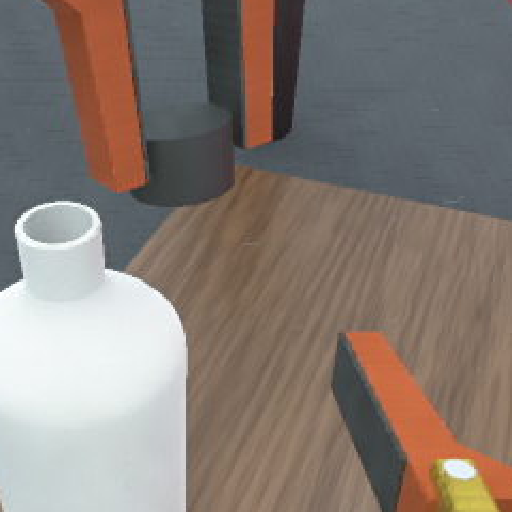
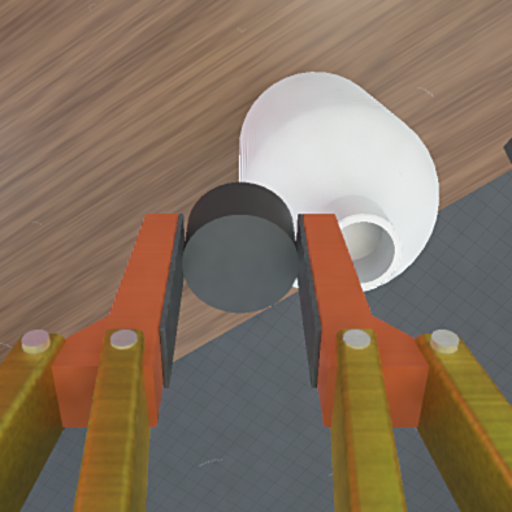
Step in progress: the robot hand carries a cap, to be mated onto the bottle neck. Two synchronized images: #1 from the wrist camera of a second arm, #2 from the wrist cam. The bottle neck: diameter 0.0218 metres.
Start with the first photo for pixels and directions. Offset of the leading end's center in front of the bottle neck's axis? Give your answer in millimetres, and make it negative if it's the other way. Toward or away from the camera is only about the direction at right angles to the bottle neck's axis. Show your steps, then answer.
The first photo: leading end at (182, 185), bottle neck at (57, 223)
The second photo: leading end at (240, 229), bottle neck at (361, 253)
Let g be the gap along the axis, d the offset away from the first photo's camera, and s the offset to the right in the first photo
s ≈ 32.5 mm
In the first photo it looks 5.9 mm out along the axis: 0.84 g + 0.54 d - 0.06 s = 5.9
In the second photo it looks -25.4 mm across the axis (right is positive): -0.81 d - 0.59 s = -25.4
Solving: g = 4.4 mm, d = 7.7 mm
Answer: -7.7
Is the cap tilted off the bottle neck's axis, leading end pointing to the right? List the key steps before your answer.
Leading end at (182, 185)
10 mm back along its center line: (178, 147)
If it were straight, that would be at (182, 150)
The difference has a component of 3.1 px to the left
At about 3.98 px/mm, that's 3.1 / 3.98 = 0.8 mm
Its tail end leans asin(0.8 / 10) = 5° that way, so its leading end points to the right
Answer: Yes
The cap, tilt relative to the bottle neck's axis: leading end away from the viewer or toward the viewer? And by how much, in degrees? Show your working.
If it were straight, the cap would be seen about 60° from end-on
It's seen about 68° from end-on
Its tail end leans 68 - 60 = 8° away from the viewer, so its leading end points toward the viewer
Answer: Toward, 8 deg
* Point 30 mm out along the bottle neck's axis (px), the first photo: (42, 111)
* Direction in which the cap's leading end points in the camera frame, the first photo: [0.12, 0.82, 0.56]
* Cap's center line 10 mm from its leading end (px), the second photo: (240, 250)
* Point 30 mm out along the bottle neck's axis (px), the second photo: (385, 304)
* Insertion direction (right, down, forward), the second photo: [0.00, -0.34, 0.94]
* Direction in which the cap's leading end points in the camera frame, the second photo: [0.00, -0.49, 0.87]
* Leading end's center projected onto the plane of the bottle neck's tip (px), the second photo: (240, 223)
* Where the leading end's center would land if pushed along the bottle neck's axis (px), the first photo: (182, 199)
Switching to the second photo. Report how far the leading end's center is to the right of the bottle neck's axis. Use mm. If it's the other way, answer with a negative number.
-29.2
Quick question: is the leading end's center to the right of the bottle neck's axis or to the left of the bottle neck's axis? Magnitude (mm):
Left, 29.2 mm
